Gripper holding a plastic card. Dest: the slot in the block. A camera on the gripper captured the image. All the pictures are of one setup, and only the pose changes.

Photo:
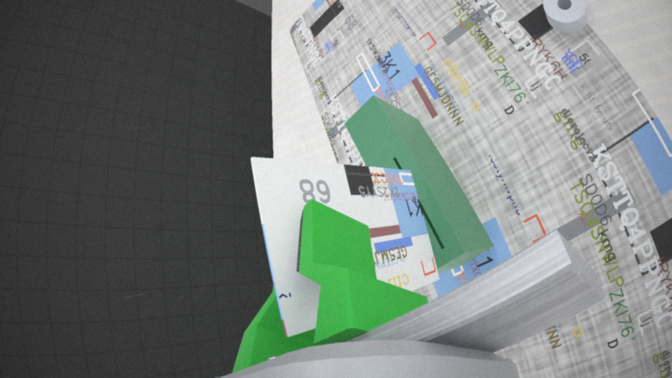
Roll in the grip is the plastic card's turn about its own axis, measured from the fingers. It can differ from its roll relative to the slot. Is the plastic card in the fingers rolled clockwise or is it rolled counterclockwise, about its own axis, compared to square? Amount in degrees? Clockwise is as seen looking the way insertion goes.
clockwise, 15°
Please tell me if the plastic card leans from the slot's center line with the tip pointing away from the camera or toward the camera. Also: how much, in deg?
toward, 3°
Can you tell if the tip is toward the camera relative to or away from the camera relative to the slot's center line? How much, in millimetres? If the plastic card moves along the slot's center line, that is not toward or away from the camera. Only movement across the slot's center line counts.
toward, 8 mm
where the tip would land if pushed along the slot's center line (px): (429, 224)

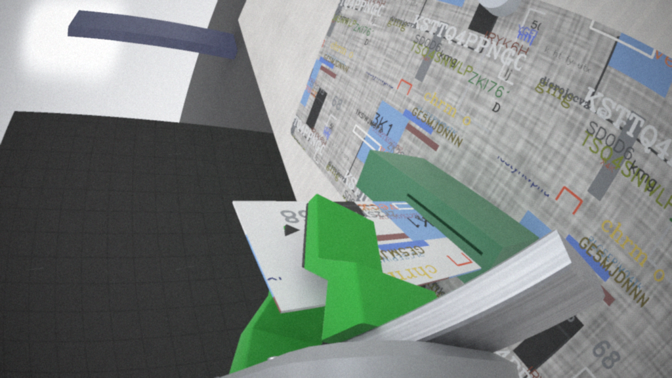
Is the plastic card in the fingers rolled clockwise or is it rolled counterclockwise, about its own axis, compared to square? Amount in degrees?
counterclockwise, 26°
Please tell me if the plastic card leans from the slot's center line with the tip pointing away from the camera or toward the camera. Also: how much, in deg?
toward, 5°
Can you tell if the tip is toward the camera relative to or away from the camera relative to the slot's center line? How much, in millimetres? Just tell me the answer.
toward, 7 mm
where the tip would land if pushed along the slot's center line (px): (454, 230)

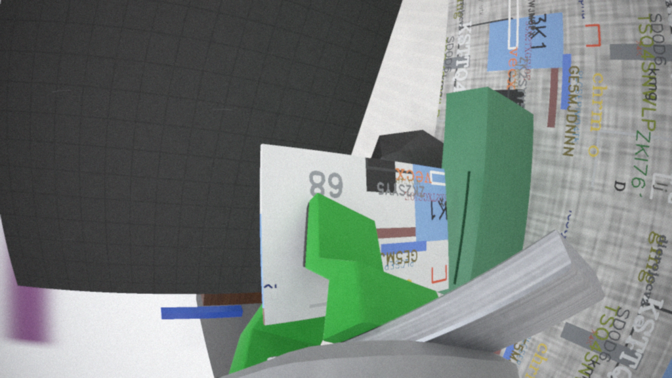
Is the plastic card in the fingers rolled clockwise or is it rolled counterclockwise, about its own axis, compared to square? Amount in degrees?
clockwise, 29°
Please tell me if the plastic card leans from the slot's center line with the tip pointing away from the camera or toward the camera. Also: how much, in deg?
away, 1°
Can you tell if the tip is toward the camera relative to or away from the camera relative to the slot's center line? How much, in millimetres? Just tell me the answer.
0 mm
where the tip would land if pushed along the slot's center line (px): (462, 228)

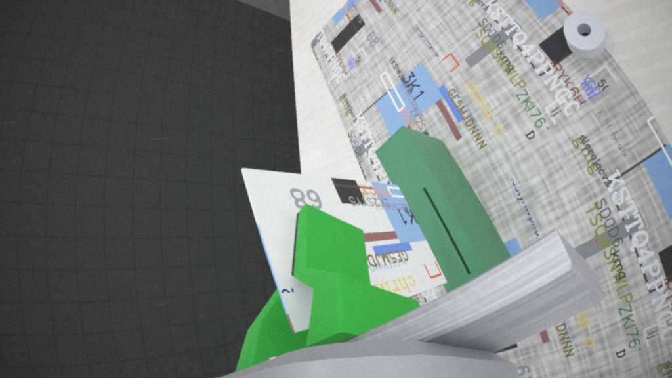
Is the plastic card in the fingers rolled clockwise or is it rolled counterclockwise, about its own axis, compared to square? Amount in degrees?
0°
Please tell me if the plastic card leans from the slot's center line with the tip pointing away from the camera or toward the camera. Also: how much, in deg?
0°
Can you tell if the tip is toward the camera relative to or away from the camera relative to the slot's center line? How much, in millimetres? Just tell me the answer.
0 mm
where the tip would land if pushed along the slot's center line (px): (446, 229)

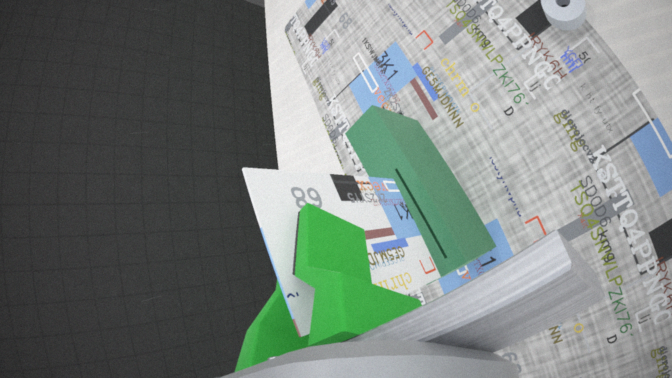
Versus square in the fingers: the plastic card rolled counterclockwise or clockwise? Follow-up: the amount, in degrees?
clockwise, 3°
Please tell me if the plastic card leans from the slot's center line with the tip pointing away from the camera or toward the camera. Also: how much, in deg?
away, 1°
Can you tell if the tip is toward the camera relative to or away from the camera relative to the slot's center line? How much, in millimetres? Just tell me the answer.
toward, 3 mm
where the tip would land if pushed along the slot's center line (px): (426, 224)

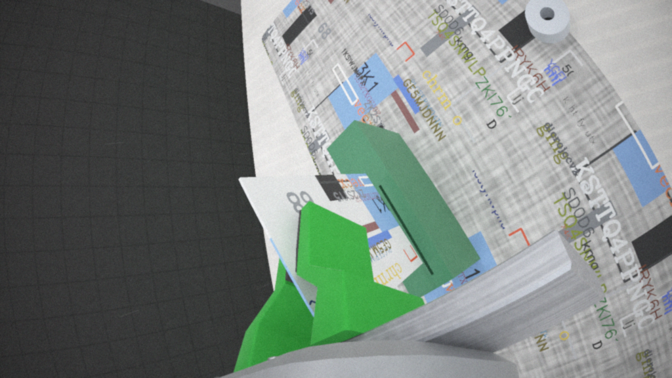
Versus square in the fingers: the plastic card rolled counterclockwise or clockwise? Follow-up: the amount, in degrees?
clockwise, 1°
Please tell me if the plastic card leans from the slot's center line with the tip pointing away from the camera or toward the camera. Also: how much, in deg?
away, 7°
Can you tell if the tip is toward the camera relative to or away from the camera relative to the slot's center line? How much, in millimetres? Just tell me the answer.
away, 3 mm
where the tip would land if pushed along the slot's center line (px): (399, 217)

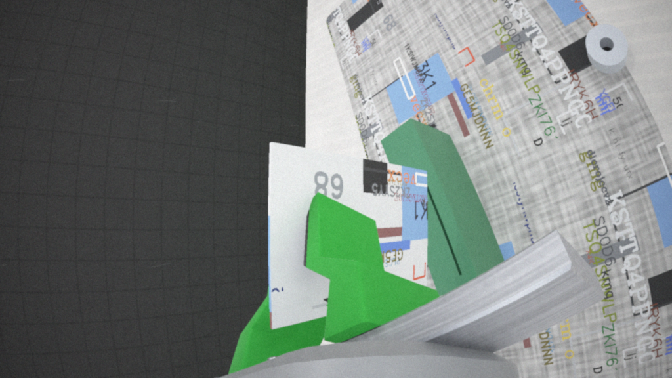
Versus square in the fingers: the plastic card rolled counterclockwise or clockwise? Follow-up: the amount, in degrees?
clockwise, 32°
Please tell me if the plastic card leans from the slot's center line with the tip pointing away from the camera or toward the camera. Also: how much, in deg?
0°
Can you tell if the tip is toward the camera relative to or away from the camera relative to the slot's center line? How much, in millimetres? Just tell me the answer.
toward, 5 mm
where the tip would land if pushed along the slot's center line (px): (451, 226)

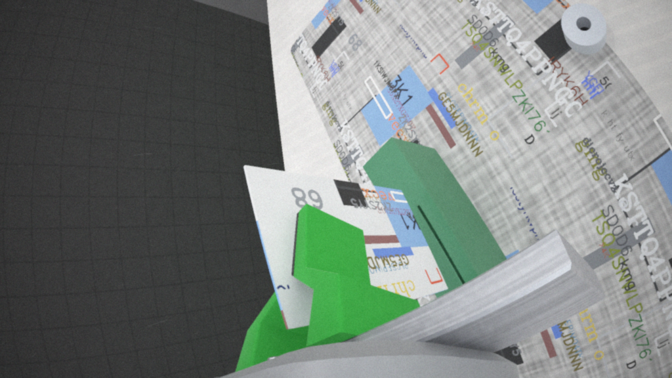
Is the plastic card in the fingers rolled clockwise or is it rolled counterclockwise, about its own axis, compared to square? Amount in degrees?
0°
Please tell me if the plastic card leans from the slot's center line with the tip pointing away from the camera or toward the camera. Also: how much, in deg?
toward, 2°
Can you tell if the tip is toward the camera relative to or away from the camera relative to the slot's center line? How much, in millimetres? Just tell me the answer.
away, 3 mm
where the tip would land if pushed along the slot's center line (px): (436, 235)
